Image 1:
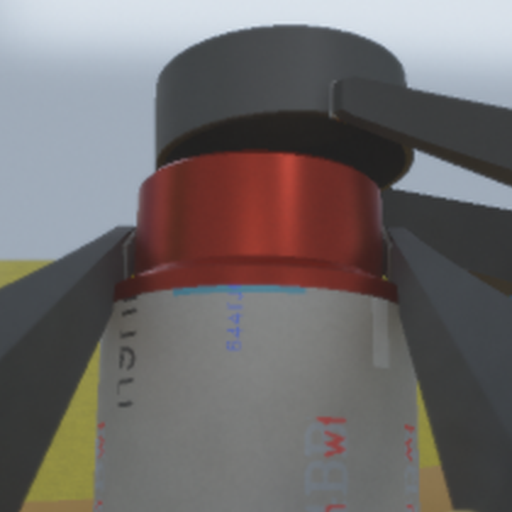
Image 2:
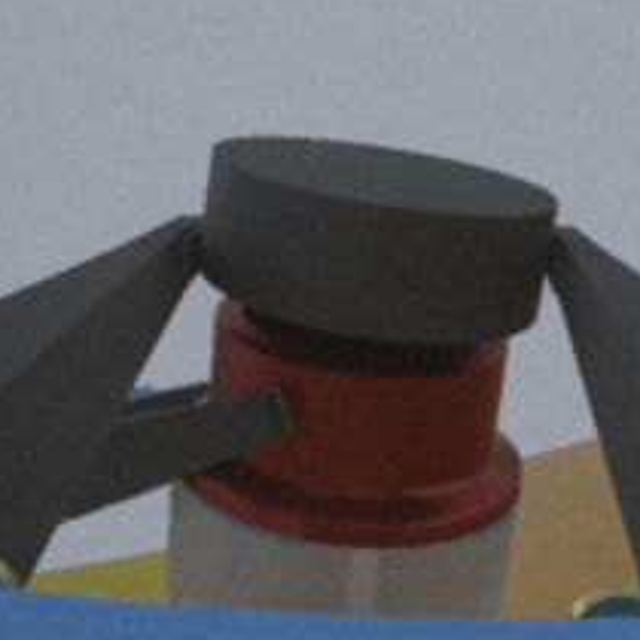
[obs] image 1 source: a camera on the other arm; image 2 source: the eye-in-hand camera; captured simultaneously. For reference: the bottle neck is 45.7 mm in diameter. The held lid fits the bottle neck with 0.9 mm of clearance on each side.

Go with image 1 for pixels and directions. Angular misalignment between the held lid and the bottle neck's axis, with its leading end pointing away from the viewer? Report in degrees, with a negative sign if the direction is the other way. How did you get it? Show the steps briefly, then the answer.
Leading end at (285, 169)
10 mm back along its center line: (282, 123)
If it were straight, that would be at (285, 122)
The difference has a component of 0.4 px away from the viewer
At about 2.09 px/mm, that's 0.4 / 2.09 = 0.2 mm
Its tail end leans asin(0.2 / 10) = 1° that way, so its leading end points toward the viewer
Final answer: -1

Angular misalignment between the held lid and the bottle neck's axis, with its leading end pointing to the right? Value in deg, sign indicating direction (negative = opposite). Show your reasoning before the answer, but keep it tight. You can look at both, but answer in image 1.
Leading end at (285, 169)
10 mm back along its center line: (282, 123)
If it were straight, that would be at (285, 122)
The difference has a component of 2.4 px to the left
At about 5.02 px/mm, that's 2.4 / 5.02 = 0.5 mm
Its tail end leans asin(0.5 / 10) = 3° that way, so its leading end points to the right
Final answer: 3

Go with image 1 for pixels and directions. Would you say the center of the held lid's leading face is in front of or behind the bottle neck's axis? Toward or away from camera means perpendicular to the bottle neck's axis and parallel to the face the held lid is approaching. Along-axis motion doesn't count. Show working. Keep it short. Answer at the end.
Image 1: leading end at (285, 169), bottle neck at (259, 195)
Image 2: leading end at (367, 286), bottle neck at (363, 317)
Let g be the gap along the axis, d the offset away from image 1's camera, and s the offset to the right in image 1
s ≈ 4.8 mm
In image 1 it looks 5.2 mm out along the axis: 0.94 g - 0.34 d + 0.01 s = 5.2
In image 2 it looks 0.2 mm across the axis (right is positive): 0.82 d - 0.57 s = 0.2
Solving: g = 6.8 mm, d = 3.6 mm
Final answer: behind

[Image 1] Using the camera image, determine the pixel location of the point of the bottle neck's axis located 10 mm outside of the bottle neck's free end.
(260, 146)

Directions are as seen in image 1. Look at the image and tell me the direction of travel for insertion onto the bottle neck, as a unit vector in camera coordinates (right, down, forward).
[0.00, 0.92, -0.39]

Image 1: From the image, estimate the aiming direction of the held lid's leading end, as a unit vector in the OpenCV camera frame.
[0.05, 0.91, -0.41]

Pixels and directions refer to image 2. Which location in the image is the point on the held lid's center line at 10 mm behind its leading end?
(378, 221)

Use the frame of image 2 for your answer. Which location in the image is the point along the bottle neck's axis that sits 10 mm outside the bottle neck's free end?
(369, 255)

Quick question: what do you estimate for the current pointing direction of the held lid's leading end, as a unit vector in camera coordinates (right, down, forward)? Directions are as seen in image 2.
[-0.16, 0.98, 0.12]

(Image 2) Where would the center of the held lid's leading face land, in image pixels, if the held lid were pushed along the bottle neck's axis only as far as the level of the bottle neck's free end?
(363, 330)

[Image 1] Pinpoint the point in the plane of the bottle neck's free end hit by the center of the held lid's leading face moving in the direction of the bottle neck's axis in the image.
(284, 202)

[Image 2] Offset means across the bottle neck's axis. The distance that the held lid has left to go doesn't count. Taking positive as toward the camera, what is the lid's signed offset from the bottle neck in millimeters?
+6.0 mm
